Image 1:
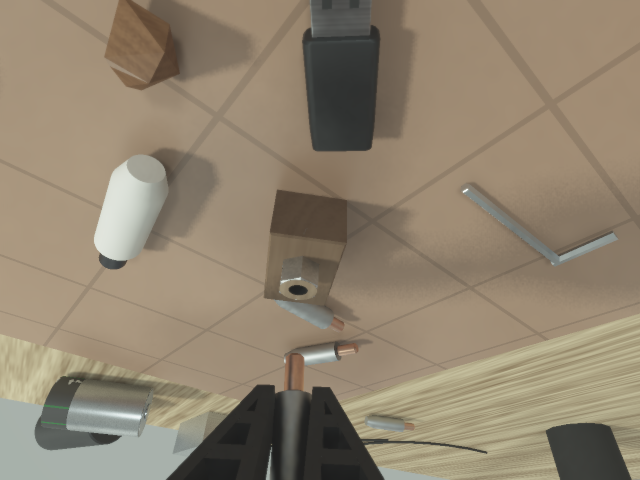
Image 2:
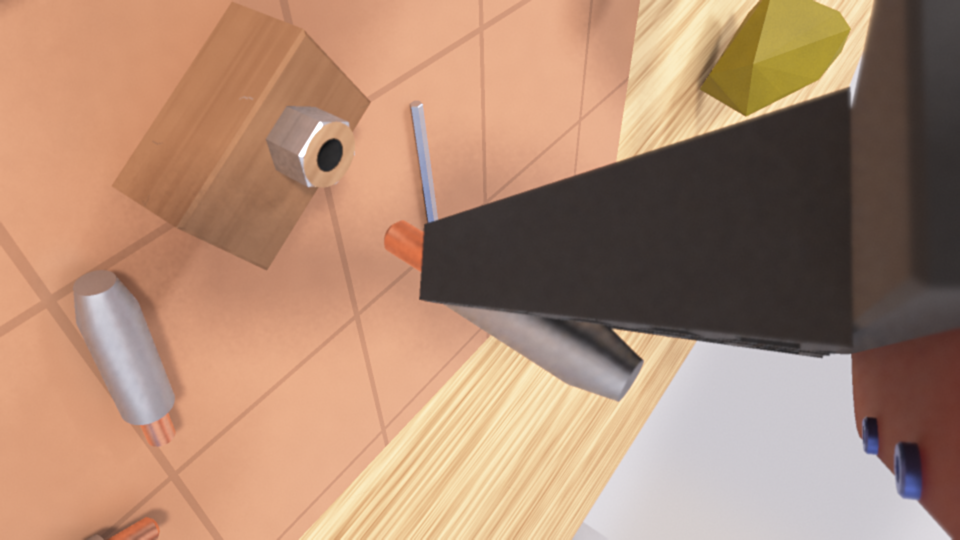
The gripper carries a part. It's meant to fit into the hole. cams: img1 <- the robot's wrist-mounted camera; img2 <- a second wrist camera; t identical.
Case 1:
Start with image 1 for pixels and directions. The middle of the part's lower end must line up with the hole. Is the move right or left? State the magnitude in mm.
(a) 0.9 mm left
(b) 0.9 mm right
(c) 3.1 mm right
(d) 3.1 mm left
a
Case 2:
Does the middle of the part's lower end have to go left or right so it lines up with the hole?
left
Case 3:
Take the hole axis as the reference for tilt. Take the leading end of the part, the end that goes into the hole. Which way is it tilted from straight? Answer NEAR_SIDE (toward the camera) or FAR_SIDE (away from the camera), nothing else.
NEAR_SIDE
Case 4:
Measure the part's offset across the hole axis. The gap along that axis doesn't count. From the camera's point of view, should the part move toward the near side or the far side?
Toward the near side.
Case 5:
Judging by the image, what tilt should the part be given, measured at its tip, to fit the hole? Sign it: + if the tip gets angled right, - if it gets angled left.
3°
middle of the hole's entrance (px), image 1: (298, 290)
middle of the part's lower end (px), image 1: (295, 355)
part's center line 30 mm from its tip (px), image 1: (290, 477)
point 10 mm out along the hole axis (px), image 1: (295, 319)
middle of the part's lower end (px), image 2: (392, 233)
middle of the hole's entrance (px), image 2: (330, 155)
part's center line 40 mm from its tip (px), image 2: (612, 369)
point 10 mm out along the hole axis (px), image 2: (373, 176)
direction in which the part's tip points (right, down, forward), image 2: [-0.79, -0.48, 0.39]
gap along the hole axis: 17.8 mm
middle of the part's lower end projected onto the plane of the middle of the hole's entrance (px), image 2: (314, 191)
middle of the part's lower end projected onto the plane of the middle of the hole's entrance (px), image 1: (300, 301)
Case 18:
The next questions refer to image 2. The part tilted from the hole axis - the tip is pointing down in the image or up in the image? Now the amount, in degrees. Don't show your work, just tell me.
up, 3 degrees
